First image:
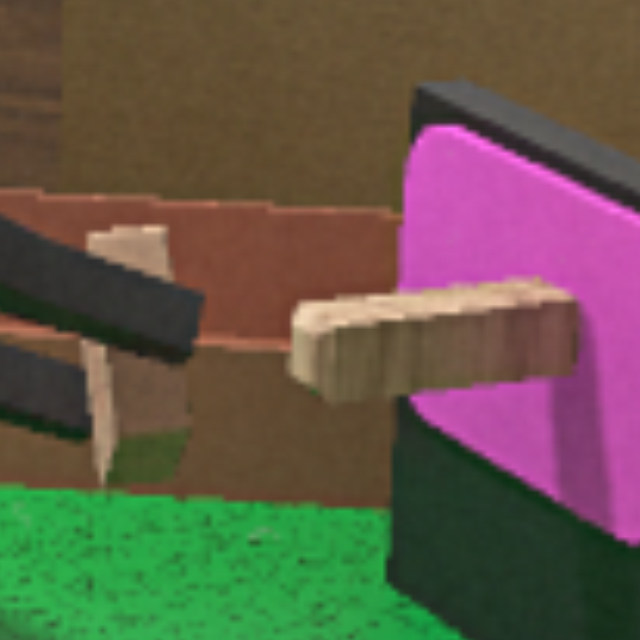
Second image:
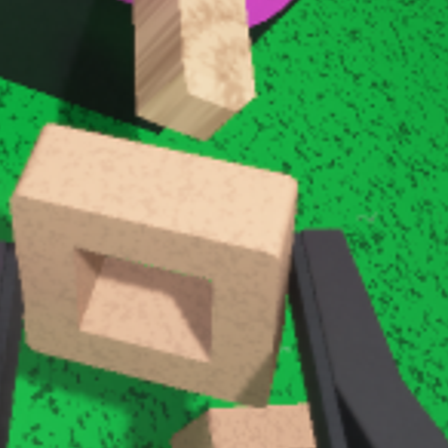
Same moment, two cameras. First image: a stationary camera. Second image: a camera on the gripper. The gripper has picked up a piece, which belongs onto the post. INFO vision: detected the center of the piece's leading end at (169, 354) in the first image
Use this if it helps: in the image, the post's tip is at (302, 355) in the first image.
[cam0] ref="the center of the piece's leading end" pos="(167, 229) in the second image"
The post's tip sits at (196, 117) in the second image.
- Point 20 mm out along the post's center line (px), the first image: (177, 369)
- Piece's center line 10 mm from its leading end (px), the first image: (100, 361)
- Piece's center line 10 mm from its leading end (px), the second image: (144, 301)
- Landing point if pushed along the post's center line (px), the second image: (162, 103)
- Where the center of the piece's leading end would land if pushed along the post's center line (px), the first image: (285, 341)
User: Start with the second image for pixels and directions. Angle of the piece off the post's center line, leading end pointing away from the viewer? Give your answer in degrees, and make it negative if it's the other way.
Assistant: 6
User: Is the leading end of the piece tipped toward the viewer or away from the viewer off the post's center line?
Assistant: Away
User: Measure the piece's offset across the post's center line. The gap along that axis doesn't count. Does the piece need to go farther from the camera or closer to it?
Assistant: Farther from the camera, by 4 mm.
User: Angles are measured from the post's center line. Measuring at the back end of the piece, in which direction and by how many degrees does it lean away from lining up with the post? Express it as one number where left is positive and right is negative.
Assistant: +17°
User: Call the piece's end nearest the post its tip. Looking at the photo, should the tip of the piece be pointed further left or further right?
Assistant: It should be pointed further left.
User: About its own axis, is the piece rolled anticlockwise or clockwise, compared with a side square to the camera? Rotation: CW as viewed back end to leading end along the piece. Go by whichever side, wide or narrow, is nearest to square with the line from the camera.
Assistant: Anticlockwise
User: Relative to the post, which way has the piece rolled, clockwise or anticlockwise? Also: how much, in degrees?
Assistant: Anticlockwise, 34°
